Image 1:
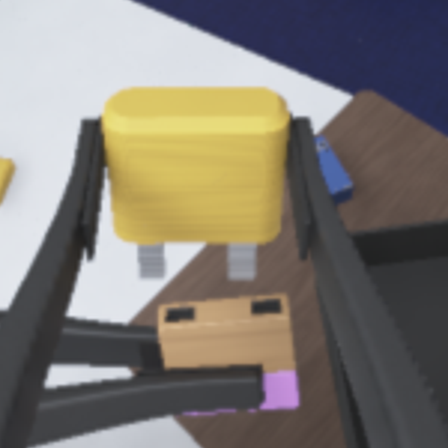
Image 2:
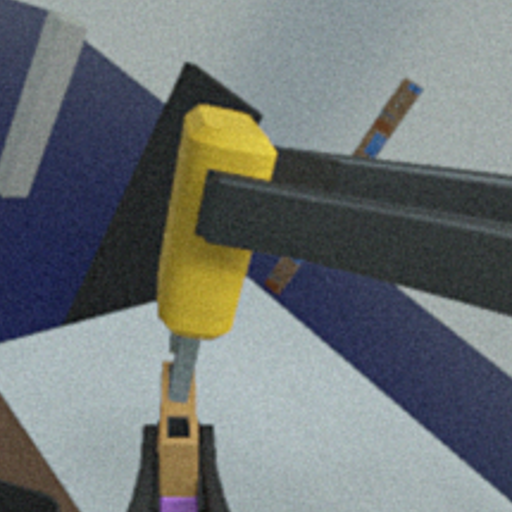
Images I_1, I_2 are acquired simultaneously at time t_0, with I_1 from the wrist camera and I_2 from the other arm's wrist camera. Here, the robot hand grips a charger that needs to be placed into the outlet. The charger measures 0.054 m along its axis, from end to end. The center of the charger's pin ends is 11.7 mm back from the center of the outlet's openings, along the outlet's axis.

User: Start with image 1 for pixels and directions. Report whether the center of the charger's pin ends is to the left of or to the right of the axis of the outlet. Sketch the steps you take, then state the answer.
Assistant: Tip at (196, 274), outlet at (222, 310)
Gap along the axis ≈ 11.7 mm
Pushed straight in, it lands at (202, 311)
Its miss has a component of 20.2 px to the left
Scale that way ≈ 3.93 px/mm
Offset = 20.2 / 3.93 = 5.1 mm
So: left
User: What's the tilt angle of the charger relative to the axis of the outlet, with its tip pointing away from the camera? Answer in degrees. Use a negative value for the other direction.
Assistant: +11
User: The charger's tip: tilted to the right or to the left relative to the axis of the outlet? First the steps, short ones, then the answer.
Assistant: Tip at (196, 274)
50 mm back along its center line: (195, 116)
If it were straight, that would be at (168, 95)
The difference has a component of 24.1 px to the right
At about 4.61 px/mm, that's 24.1 / 4.61 = 5.2 mm
Its rear end leans asin(5.2 / 50) = 6° that way, so its tip points to the left
So: left
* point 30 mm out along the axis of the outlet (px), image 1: (208, 212)
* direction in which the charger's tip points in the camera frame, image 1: [0.02, 0.82, 0.57]
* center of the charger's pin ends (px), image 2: (176, 371)
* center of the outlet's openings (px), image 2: (178, 397)
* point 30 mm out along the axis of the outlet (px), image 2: (178, 288)
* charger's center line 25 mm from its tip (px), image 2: (198, 267)
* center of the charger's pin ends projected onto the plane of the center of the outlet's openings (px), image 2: (176, 410)
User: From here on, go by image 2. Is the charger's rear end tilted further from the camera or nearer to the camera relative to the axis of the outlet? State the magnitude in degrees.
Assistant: 7 degrees further
